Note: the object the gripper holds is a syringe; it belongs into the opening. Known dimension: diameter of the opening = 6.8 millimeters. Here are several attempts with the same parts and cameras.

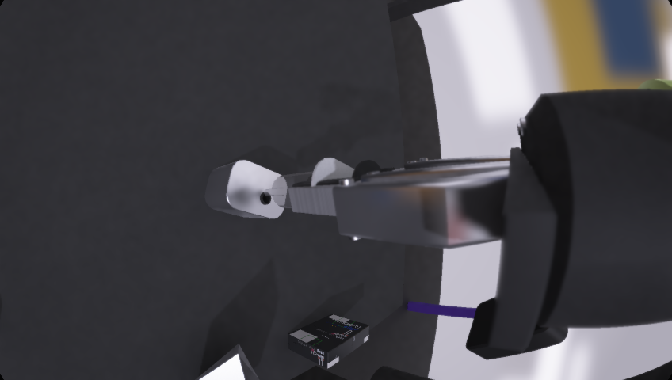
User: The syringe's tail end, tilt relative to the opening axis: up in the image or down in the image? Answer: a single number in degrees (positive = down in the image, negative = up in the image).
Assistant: 2
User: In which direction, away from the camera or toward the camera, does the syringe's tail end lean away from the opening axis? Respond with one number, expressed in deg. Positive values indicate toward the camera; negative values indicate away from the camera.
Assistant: 5
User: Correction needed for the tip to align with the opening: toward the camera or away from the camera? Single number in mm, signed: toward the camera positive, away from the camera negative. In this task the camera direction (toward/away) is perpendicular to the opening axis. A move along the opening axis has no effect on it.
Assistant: -0.9
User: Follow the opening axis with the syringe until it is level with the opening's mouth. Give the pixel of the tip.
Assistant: [265, 192]
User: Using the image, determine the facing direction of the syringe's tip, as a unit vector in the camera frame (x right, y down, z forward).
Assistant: [-0.73, 0.03, 0.68]

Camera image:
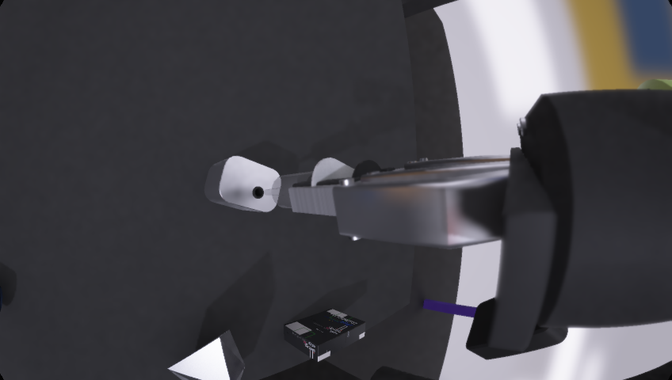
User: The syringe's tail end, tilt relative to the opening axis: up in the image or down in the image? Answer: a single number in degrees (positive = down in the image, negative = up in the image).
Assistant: 0
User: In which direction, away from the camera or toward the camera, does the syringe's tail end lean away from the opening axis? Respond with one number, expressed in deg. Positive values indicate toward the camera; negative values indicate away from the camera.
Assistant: 0
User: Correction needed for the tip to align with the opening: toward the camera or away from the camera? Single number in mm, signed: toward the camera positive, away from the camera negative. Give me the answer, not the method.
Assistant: 0.0
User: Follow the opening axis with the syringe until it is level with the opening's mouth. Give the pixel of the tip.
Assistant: [258, 192]
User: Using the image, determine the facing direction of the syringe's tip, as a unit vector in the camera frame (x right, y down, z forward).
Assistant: [-0.73, 0.03, 0.68]

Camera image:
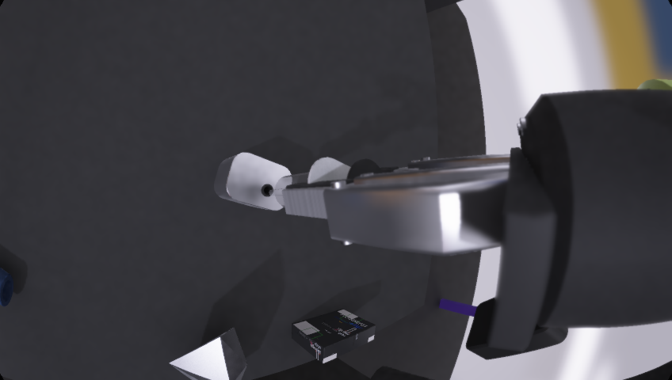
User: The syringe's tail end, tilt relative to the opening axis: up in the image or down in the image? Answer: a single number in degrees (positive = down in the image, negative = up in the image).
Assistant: -3
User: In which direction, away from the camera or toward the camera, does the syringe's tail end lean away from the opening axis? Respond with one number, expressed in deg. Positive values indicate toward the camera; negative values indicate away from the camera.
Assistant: -1
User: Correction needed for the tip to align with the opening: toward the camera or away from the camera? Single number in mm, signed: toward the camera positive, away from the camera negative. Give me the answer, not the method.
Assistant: 1.8
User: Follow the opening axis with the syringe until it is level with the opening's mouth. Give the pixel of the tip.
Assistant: [270, 192]
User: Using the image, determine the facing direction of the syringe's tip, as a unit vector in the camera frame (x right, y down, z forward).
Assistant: [-0.68, 0.03, 0.73]

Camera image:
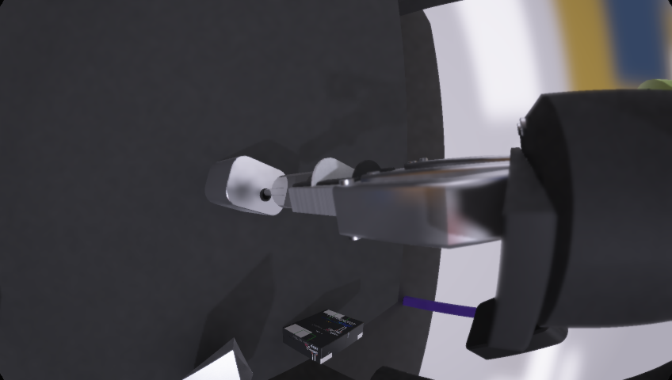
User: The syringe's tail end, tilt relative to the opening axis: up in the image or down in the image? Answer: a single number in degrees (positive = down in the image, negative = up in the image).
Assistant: -2
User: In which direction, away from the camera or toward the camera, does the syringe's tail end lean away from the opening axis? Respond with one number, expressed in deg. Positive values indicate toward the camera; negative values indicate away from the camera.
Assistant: 5
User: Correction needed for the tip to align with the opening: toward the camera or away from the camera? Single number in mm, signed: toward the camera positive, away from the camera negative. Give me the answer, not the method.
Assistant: -0.3
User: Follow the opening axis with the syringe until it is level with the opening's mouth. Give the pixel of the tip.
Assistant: [266, 192]
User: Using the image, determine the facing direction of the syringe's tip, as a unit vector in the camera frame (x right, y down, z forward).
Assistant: [-0.73, 0.03, 0.68]

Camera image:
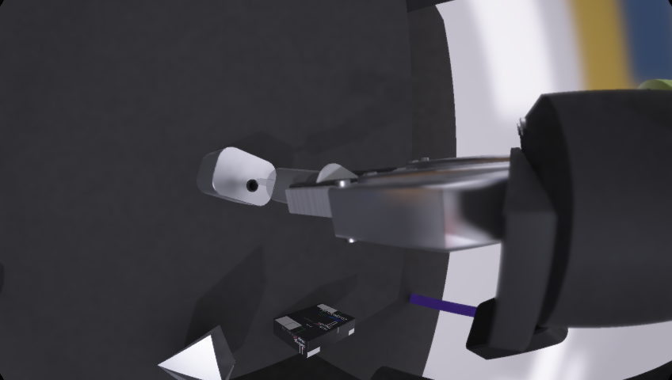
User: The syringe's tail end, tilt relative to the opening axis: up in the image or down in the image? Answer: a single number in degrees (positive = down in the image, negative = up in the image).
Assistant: 5
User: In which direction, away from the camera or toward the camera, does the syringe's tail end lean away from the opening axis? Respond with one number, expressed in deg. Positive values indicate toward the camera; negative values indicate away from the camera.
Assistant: -3
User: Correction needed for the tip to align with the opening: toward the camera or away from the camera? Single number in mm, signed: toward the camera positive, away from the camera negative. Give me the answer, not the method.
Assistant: -0.9
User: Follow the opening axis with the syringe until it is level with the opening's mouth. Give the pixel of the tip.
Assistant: [252, 181]
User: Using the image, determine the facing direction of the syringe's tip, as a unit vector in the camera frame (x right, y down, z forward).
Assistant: [-0.79, -0.11, 0.61]

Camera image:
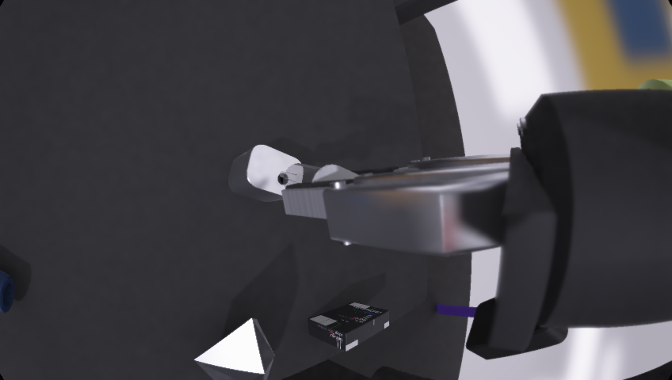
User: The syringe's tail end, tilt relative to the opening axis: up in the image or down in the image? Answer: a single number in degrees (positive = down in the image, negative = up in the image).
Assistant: 15
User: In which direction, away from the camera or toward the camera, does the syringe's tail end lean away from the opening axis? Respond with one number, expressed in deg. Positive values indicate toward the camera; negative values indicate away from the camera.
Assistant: 12
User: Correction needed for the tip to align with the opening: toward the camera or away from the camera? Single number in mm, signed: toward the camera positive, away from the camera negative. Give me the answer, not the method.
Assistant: -7.5
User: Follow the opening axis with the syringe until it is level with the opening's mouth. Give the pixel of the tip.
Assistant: [275, 176]
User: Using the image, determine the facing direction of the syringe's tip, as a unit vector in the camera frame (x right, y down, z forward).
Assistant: [-0.60, -0.19, 0.77]

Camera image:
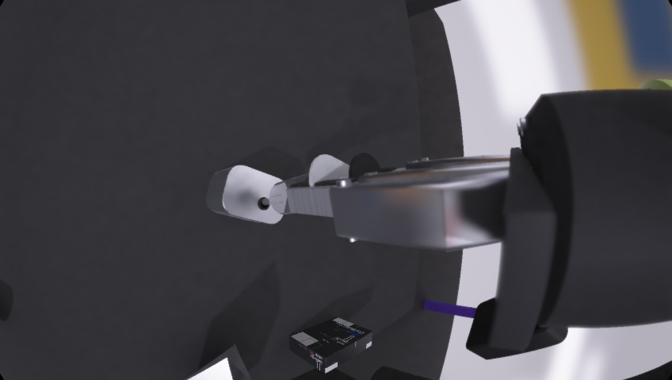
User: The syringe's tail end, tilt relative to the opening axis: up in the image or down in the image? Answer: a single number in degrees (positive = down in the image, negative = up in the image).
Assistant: -7
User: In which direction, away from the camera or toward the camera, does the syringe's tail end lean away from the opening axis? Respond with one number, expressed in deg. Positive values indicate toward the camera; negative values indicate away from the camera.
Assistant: 0
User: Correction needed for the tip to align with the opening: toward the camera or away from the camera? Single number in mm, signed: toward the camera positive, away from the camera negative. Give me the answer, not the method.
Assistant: -0.5
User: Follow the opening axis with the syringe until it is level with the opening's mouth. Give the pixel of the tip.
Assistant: [264, 202]
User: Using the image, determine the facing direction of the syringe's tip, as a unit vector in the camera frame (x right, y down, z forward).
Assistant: [-0.73, 0.14, 0.67]

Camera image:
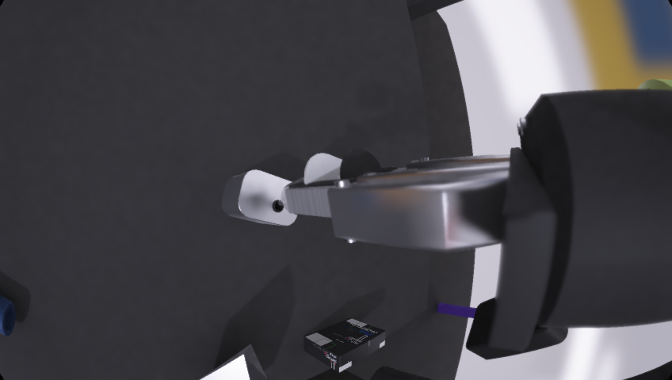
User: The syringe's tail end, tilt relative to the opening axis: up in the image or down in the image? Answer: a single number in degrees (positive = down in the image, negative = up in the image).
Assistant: -6
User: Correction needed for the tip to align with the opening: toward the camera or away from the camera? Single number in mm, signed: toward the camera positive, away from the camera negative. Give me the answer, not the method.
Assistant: 1.0
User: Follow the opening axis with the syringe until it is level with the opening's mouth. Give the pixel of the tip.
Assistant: [279, 202]
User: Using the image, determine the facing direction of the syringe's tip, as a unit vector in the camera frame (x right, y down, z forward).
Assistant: [-0.59, 0.17, 0.79]
